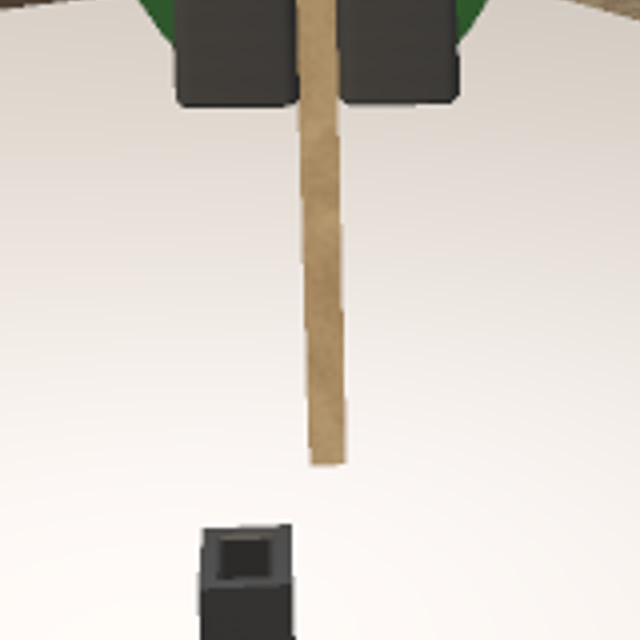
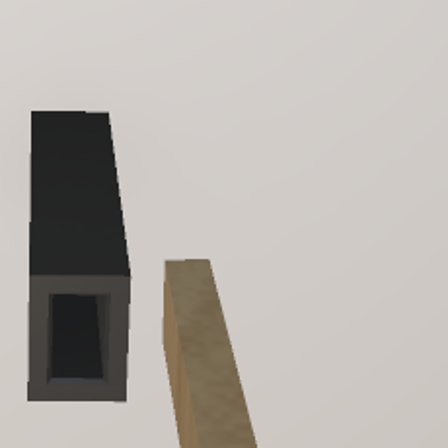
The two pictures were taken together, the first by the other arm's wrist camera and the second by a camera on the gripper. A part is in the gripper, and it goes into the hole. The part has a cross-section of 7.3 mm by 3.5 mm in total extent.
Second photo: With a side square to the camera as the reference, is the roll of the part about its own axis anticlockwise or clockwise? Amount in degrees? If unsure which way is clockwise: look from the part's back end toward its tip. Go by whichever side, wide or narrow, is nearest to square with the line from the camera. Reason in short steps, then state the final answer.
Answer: Across its tip, its midline runs from x=163, y=300 to x=207, y=300
Square to the camera, that would run from x=163, y=304 to x=207, y=296
So it's rolled about 12° clockwise
Answer: clockwise, 12°

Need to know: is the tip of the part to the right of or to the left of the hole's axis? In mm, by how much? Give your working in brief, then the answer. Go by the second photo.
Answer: Tip at x=185, y=300, hole at x=78, y=339
Gap along the axis ≈ 7.0 mm
Pushed straight in, it lands at x=176, y=253
Its miss has a component of 107.4 px to the right
Scale that way ≈ 11.73 px/mm
Offset = 107.4 / 11.73 = 9.2 mm
Answer: right, 9.2 mm

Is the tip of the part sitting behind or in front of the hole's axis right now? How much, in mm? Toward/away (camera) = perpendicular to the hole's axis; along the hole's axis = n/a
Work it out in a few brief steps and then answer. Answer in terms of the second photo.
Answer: The second photo: tip at x=185, y=300, hole at x=78, y=339
The first photo: tip at x=327, y=449, hole at x=245, y=555
Let g be the gap along the axis, d the offset away from the second photo's camera, and s the offset to the right in the second photo
s ≈ 9.2 mm
In the second photo it looks -2.5 mm out along the axis: 0.56 g + 0.82 d - 0.06 s = -2.5
In the first photo it looks 10.0 mm out along the axis: 0.88 g - 0.46 d + 0.05 s = 10.0
Solving: g = 7.1 mm, d = -7.2 mm
Answer: in front, 7.2 mm

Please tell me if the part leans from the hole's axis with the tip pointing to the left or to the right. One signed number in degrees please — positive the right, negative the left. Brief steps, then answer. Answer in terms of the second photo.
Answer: Tip at x=185, y=300
10 mm back along its center line: x=202, y=379
If it were straight, that would be at x=202, y=379
The difference has a component of 0.0 px to the left
At about 14.09 px/mm, that's 0.0 / 14.09 = 0.0 mm
Its back end leans asin(0.0 / 10) = 0° that way
Answer: 0

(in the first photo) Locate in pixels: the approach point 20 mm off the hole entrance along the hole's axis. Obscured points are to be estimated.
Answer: x=237, y=364

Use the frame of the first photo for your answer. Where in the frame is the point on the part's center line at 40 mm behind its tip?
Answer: x=316, y=59

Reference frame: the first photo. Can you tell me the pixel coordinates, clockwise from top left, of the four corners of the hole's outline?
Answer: x=223, y=537, x=270, y=534, x=269, y=575, x=220, y=577

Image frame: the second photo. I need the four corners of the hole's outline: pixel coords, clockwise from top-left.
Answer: x=53, y=296, x=106, y=297, x=103, y=381, x=51, y=380

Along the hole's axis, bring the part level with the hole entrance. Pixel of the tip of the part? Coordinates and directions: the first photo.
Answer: x=328, y=512
